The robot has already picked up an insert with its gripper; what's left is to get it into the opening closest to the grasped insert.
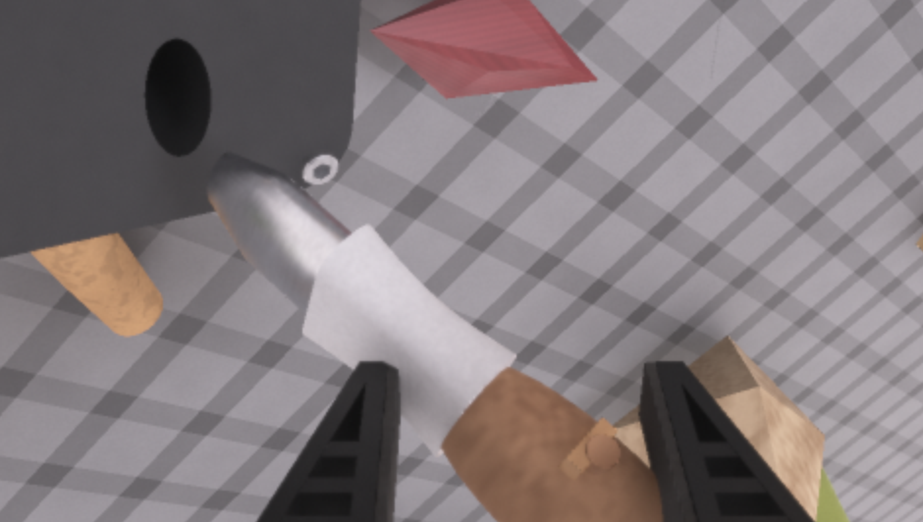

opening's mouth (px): (178, 100)
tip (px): (221, 178)
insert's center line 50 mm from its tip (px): (507, 437)
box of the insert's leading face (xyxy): [207, 152, 235, 203]
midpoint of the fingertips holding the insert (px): (520, 388)
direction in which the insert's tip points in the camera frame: [-0.74, -0.65, 0.17]
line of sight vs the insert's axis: 67 degrees
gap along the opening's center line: 0.0116 m
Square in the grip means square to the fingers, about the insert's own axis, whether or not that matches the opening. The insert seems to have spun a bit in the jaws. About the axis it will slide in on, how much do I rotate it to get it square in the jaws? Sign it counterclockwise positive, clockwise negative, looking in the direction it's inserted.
20°
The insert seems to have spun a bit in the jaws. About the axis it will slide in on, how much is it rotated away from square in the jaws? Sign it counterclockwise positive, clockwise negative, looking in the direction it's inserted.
-20°
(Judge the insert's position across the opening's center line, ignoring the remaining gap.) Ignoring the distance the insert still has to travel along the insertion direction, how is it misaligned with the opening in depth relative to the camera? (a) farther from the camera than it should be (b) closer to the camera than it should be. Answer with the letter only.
a
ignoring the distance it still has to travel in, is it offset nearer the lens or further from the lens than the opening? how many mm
further from the lens, 4.8 mm
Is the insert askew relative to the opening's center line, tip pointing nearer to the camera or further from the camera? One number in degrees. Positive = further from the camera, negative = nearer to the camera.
-21
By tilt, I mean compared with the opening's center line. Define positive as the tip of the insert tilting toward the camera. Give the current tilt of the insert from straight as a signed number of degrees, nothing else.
21
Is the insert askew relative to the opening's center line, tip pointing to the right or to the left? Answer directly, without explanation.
left
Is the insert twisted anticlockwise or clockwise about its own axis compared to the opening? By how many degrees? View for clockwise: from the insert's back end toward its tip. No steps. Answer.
anticlockwise, 2 degrees
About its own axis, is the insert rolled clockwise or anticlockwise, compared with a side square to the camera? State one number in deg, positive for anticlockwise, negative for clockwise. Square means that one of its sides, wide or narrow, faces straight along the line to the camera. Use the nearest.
-27
